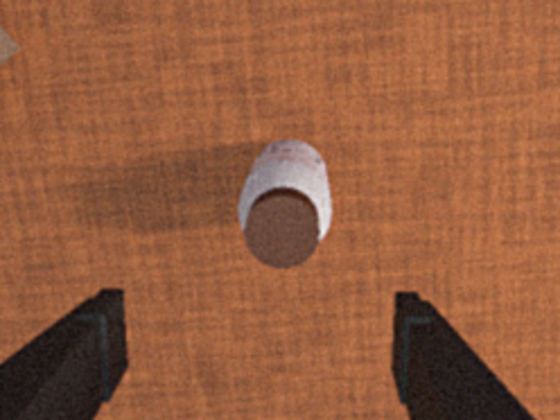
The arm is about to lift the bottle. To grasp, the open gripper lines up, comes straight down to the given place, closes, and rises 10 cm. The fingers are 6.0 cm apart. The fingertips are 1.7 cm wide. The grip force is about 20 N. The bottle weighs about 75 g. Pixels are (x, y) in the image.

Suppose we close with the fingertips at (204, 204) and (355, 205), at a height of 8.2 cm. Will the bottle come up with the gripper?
Yes
